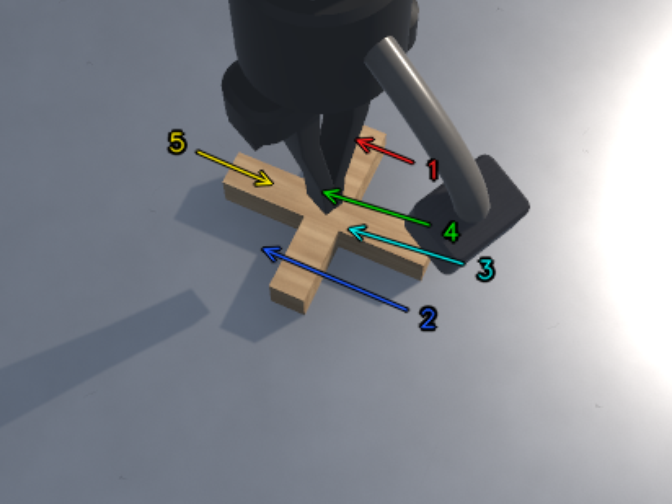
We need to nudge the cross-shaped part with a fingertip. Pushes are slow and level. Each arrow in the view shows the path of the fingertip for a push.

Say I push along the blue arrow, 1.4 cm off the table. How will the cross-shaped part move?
It slides, and turns clockwise by about 35° (seen from above).
